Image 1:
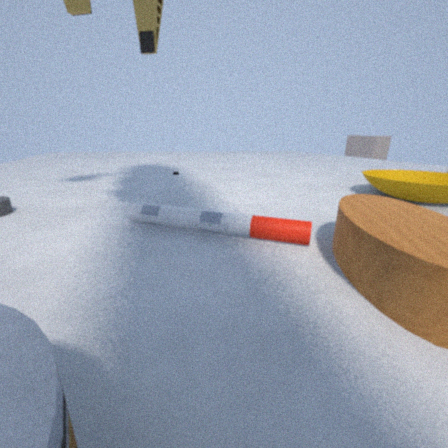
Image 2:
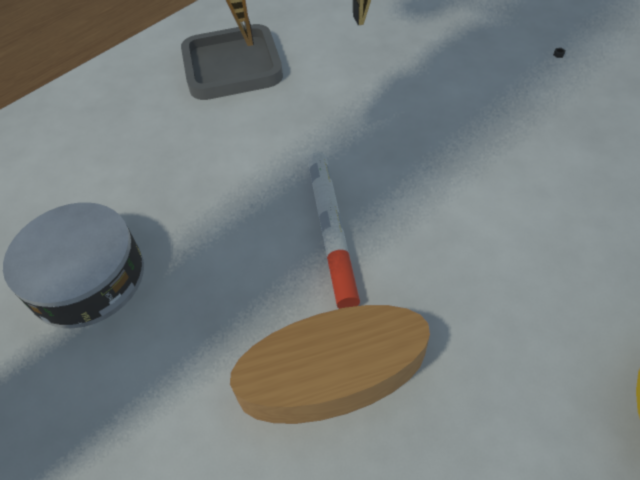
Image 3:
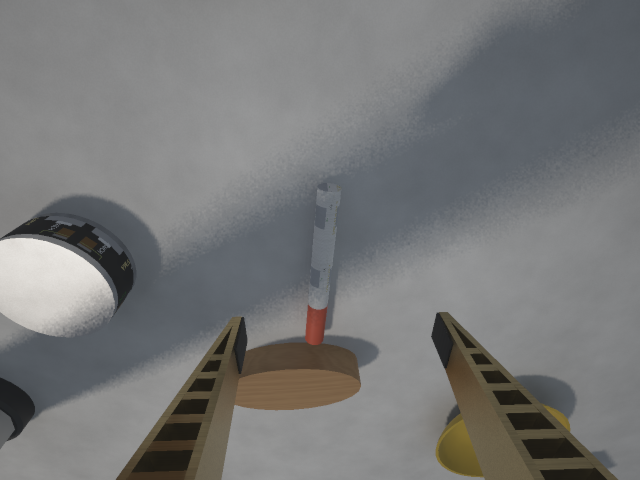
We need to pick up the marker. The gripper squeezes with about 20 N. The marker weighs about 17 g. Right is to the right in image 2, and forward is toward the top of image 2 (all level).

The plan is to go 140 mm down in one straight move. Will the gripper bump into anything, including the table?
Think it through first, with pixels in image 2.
Path of the gripper's tip: (304, 30) to (316, 179)
Height above the table: 130 mm to -10 mm
After 131 mm, a finger hits the table at (353, 158).
Answer: Yes
